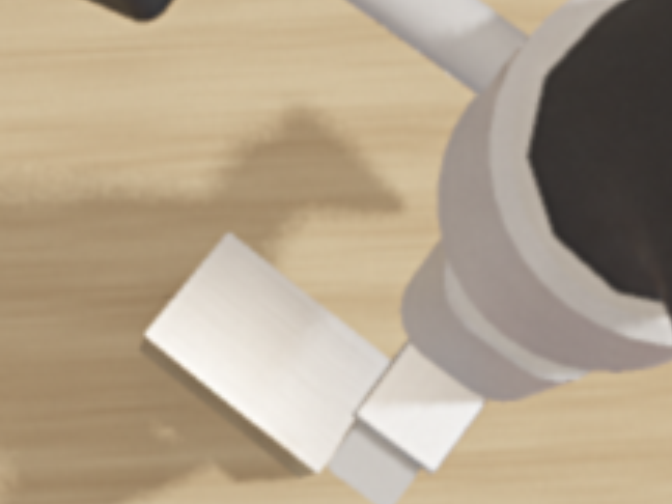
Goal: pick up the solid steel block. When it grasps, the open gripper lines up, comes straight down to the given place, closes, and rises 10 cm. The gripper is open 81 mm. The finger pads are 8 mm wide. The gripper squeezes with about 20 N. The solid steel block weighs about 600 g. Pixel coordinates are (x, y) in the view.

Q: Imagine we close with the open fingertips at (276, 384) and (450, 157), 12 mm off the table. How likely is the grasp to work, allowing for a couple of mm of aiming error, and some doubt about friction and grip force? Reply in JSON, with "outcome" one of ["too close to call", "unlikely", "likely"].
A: {"outcome": "unlikely"}
